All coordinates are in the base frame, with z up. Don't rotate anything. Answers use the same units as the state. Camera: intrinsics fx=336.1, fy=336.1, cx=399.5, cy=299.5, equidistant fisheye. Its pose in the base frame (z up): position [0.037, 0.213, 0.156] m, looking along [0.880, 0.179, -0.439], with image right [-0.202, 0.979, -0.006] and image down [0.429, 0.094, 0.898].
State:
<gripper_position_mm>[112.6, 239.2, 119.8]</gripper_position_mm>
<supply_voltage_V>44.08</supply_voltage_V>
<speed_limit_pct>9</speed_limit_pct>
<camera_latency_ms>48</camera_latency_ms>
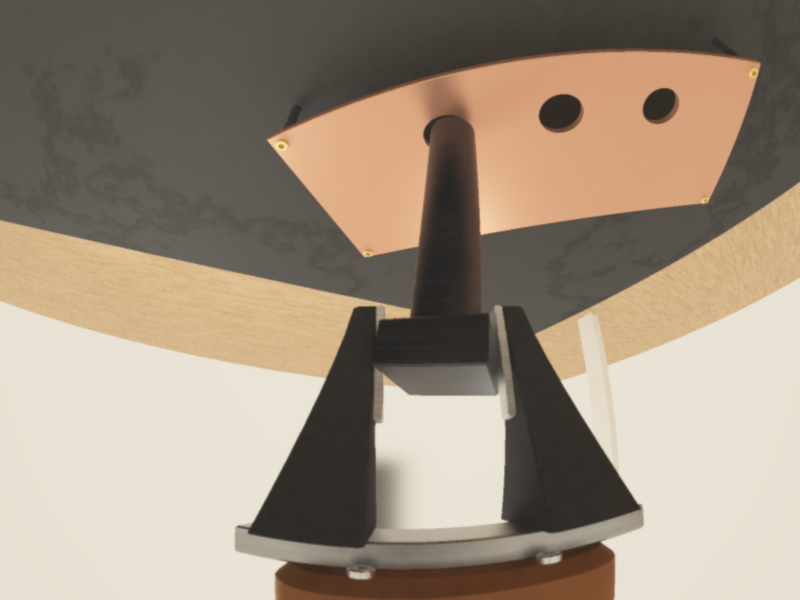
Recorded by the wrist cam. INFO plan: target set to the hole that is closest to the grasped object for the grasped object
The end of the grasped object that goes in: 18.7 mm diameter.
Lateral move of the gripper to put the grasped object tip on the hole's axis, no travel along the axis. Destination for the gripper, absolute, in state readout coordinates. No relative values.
[116.4, 238.2, 119.8]
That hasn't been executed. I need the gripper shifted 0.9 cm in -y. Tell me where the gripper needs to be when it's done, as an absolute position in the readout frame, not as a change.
[112.6, 230.2, 119.8]
